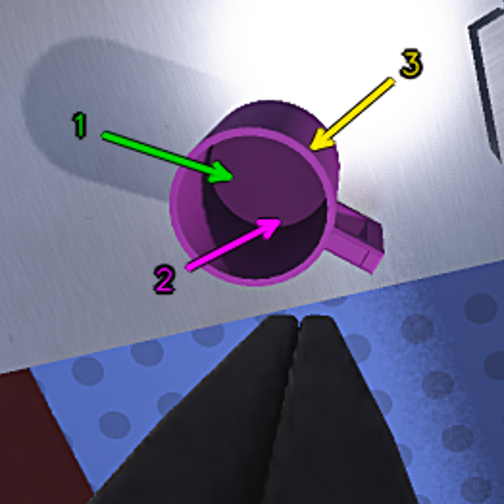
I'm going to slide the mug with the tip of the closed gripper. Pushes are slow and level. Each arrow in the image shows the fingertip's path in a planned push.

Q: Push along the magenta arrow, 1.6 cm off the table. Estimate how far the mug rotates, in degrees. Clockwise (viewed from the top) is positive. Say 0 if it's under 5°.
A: -25

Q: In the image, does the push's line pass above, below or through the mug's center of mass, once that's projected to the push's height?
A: Below it

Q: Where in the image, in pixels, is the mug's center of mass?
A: (275, 188)

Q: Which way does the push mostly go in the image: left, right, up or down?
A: right
